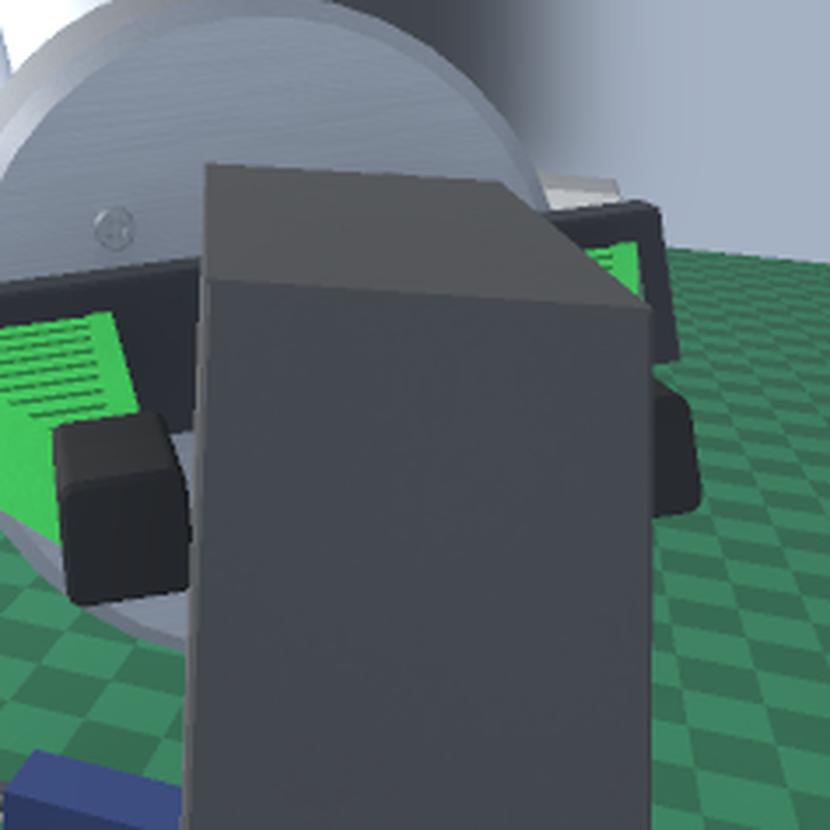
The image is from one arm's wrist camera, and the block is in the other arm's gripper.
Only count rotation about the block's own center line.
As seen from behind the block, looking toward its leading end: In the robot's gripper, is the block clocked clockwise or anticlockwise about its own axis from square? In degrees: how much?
8.7° anticlockwise
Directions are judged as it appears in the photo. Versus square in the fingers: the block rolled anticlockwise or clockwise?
Clockwise
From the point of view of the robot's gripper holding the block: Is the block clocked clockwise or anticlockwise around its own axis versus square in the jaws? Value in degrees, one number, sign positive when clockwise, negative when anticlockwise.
-8.7
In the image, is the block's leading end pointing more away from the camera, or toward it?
Toward
